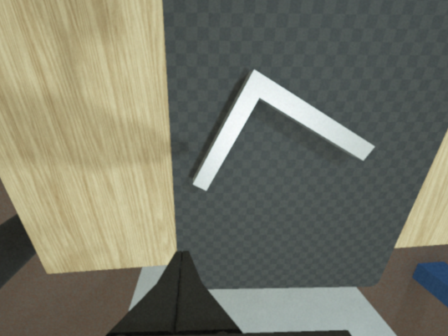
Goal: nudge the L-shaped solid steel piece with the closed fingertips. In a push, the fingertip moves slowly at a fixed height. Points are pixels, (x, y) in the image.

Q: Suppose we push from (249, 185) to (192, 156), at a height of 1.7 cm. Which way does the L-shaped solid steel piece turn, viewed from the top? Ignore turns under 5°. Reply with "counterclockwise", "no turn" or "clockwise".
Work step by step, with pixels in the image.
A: In the image, it goes mostly left.
The center of mass is at (272, 128).
The push's line passes below the center of mass.
Pushing left, below the center of mass, turns it clockwise.
Answer: clockwise
